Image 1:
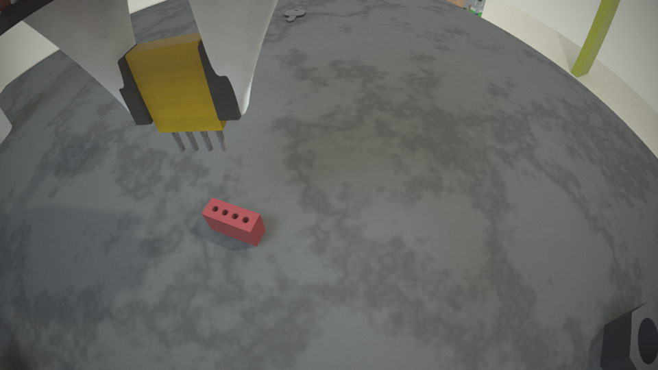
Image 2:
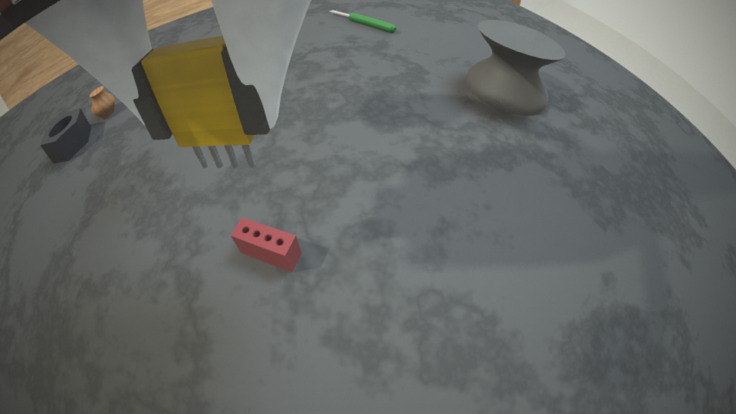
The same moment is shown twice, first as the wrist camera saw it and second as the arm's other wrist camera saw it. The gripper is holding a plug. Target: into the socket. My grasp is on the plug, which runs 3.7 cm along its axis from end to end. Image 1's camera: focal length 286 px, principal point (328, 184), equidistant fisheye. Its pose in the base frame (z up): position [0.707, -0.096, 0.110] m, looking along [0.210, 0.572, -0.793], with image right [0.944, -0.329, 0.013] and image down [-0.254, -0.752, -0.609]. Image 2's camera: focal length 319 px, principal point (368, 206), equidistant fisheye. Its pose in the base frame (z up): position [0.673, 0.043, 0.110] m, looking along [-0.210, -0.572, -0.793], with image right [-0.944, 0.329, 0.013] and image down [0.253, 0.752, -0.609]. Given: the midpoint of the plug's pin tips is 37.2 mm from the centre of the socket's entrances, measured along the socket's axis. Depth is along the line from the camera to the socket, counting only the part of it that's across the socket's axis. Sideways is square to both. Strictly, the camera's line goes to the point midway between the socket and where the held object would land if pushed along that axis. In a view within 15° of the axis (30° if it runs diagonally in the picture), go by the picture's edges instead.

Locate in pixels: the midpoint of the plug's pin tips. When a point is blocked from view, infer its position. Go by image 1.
(203, 149)
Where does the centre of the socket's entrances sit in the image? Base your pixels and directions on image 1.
(229, 213)
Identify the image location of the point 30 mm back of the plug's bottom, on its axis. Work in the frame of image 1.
(171, 66)
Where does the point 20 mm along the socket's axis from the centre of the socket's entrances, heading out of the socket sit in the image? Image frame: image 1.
(215, 184)
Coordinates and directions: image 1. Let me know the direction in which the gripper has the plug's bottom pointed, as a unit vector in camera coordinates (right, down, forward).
[-0.01, 0.61, 0.79]
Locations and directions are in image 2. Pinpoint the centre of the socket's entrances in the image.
(262, 235)
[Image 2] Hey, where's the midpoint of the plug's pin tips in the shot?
(227, 165)
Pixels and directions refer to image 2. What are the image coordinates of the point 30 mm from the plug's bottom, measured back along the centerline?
(193, 73)
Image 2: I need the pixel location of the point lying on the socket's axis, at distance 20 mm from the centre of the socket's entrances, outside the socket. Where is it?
(246, 201)
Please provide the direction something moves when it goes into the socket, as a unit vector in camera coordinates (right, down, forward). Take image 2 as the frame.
[-0.01, 0.61, 0.79]
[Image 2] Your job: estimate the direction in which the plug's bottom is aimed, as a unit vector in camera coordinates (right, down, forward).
[-0.01, 0.61, 0.79]
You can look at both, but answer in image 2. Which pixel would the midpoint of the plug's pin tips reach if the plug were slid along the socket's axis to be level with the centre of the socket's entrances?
(259, 236)
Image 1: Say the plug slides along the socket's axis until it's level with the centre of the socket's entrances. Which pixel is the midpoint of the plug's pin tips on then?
(231, 212)
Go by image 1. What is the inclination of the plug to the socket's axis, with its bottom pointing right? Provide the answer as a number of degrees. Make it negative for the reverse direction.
0
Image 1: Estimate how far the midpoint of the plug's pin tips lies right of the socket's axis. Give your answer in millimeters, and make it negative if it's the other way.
1.0
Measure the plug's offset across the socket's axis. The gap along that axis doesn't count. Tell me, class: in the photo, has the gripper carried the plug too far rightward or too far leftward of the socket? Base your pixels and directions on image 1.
It has carried it too far rightward.
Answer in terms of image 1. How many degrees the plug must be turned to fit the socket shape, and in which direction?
17° clockwise
